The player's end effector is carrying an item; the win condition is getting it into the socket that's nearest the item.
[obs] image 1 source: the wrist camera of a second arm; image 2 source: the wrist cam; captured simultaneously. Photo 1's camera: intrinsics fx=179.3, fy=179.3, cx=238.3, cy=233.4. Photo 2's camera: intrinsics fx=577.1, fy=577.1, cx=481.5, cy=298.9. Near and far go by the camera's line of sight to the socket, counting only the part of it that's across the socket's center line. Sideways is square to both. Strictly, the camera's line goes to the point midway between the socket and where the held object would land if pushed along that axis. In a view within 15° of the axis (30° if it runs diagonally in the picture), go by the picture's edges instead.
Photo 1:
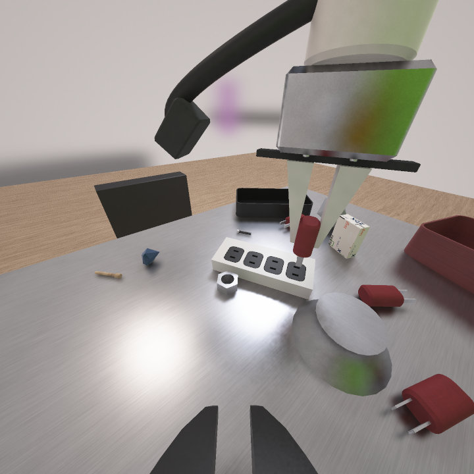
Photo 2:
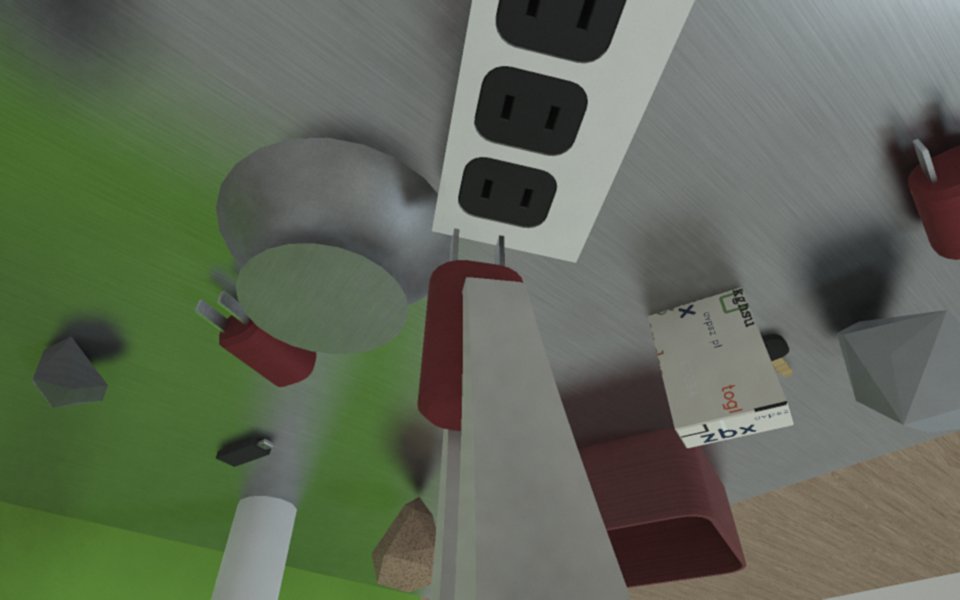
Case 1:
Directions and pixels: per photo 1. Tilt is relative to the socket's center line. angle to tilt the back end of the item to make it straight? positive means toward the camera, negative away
+6°
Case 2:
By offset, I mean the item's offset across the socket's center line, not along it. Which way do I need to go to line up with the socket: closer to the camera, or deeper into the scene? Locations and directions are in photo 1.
Deeper into the scene.
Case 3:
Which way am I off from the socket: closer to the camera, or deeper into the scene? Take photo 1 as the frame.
Closer to the camera.
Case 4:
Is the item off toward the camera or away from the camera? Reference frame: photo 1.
toward the camera
